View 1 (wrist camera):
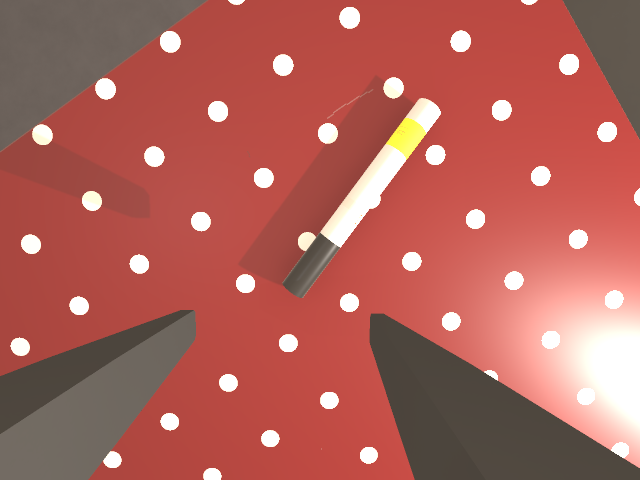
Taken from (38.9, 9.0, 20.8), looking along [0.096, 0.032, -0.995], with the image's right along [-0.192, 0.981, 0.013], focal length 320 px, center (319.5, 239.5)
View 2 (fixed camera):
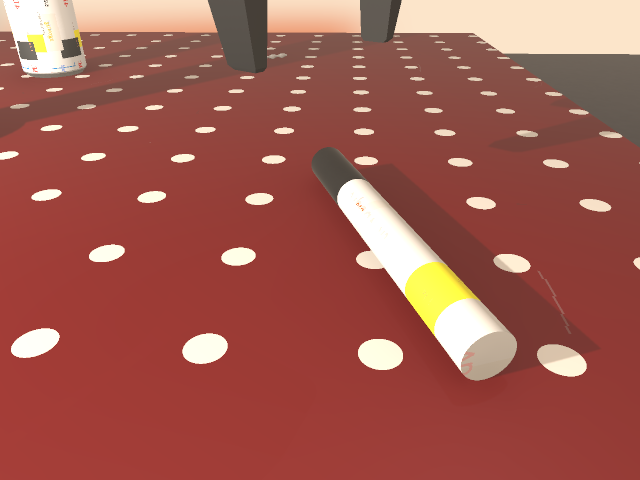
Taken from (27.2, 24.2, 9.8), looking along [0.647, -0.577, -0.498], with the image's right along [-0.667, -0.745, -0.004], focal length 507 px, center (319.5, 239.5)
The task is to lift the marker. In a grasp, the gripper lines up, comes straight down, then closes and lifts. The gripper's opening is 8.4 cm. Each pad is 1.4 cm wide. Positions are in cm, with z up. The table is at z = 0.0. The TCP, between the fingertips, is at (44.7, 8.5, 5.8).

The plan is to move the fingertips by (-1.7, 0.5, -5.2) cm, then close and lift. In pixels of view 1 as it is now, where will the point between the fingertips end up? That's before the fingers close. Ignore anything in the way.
(304, 272)

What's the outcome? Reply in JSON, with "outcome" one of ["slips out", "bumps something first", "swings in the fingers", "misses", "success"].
{"outcome": "success"}

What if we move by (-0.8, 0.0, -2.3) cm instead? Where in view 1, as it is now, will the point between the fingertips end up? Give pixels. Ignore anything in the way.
(289, 296)

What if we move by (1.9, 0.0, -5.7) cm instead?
(286, 321)

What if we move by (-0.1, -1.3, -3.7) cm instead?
(268, 297)
